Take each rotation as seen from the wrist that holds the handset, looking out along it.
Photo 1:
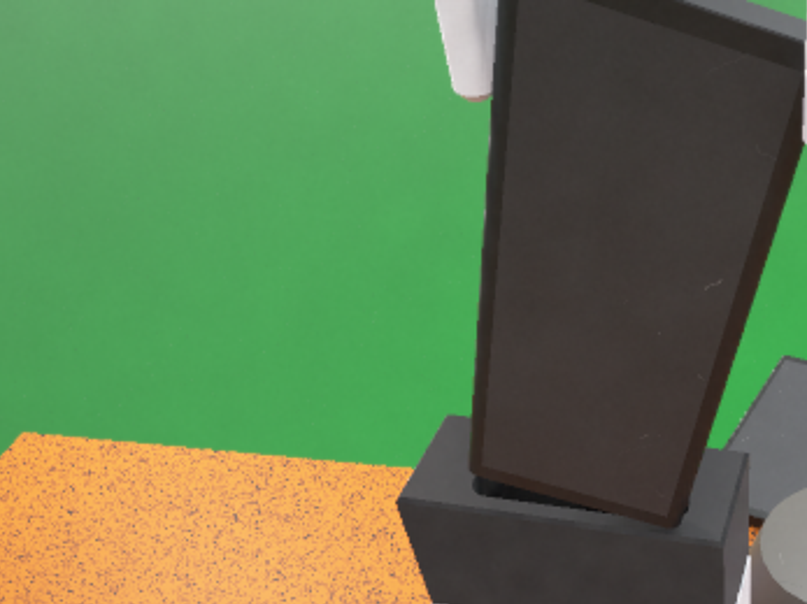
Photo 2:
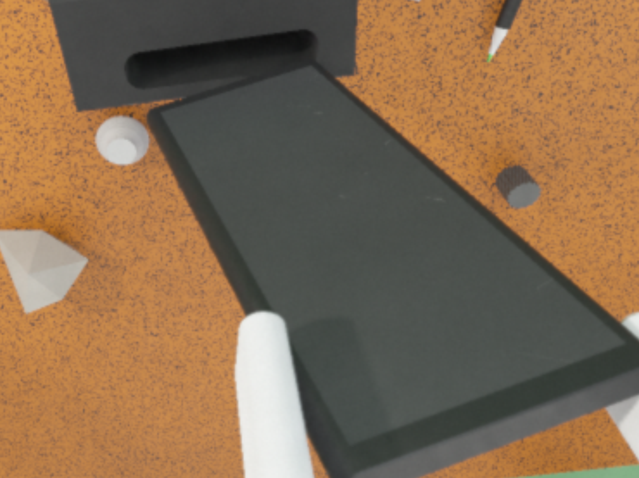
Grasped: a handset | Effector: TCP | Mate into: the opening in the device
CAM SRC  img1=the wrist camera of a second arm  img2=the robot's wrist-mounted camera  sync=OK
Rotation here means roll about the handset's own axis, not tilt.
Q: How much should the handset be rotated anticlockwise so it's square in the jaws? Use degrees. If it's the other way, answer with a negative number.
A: -11
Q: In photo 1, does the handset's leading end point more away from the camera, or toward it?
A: away
